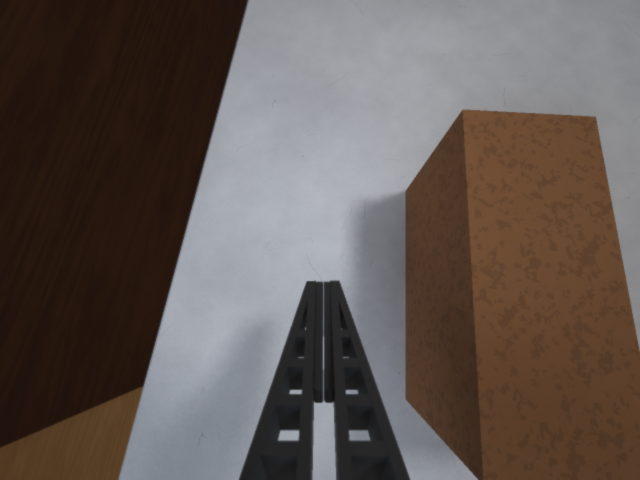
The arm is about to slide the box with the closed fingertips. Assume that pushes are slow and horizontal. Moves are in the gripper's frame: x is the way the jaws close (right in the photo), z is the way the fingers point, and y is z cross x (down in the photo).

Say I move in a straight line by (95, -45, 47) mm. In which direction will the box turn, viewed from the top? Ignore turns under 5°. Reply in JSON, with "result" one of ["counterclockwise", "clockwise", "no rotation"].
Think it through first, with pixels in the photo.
The push goes from (323, 287) to (562, 120).
In the photo, it goes mostly right.
The center of mass is at (483, 283). Projected to the push's height, it's at (532, 275).
The push's line passes above the center of mass.
Pushing right, above the center of mass, turns it clockwise.
Answer: {"result": "clockwise"}

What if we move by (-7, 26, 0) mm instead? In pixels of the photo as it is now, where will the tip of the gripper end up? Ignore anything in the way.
(306, 337)

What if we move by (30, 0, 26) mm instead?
(393, 244)

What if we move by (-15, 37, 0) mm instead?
(286, 355)

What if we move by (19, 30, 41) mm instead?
(358, 276)

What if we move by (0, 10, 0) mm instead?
(323, 308)
